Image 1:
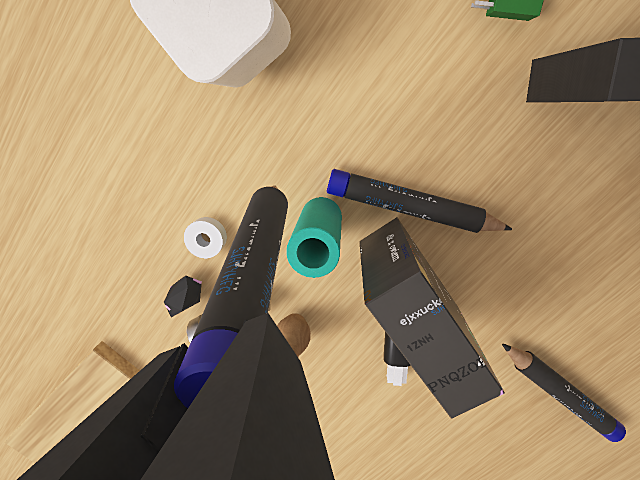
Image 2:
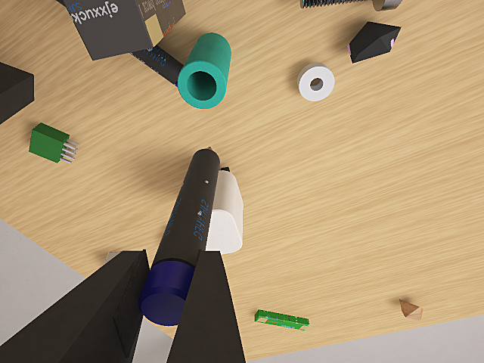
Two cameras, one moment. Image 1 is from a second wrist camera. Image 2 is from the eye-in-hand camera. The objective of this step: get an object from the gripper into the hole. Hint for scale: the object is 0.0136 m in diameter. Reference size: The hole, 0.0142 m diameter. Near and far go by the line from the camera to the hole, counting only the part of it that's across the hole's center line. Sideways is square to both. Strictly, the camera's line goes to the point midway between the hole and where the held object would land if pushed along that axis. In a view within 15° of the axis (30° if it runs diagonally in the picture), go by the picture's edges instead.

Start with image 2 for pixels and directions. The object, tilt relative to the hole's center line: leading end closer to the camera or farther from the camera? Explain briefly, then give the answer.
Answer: If it were straight, the object would be seen about 32° from end-on
It's seen about 23° from end-on
Its tail end leans 32 - 23 = 9° closer to the camera, so its leading end points farther from the camera
=> farther

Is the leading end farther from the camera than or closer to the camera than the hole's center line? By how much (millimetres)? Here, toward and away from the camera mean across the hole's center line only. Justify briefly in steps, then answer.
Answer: Image 2: leading end at (209,148), hole at (201,86)
Image 1: leading end at (274,186), hole at (312,253)
Let g be the gap along the axis, d the offset away from image 2's camera, and s the offset to the right in image 2
s ≈ 11.1 mm
In image 2 it looks 28.3 mm out along the axis: 0.37 g + 0.92 d - 0.09 s = 28.3
In image 1 it looks -22.7 mm out along the axis: 0.37 g - 0.87 d + 0.32 s = -22.7
Solving: g = 2.0 mm, d = 31.0 mm
=> 31.0 mm farther

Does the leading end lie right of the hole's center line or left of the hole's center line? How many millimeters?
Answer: 11.1 mm right

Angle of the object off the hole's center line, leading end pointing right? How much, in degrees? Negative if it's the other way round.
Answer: 2
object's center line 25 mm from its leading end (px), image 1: (267,212)
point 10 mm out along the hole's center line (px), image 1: (310,262)
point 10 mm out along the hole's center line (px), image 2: (199,94)
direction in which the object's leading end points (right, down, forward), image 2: [0.00, -0.48, 0.88]
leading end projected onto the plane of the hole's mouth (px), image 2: (210,146)
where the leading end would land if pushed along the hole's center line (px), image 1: (275,185)

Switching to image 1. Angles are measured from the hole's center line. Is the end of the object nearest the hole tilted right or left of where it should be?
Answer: left

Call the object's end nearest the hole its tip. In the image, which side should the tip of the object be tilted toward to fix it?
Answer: Right
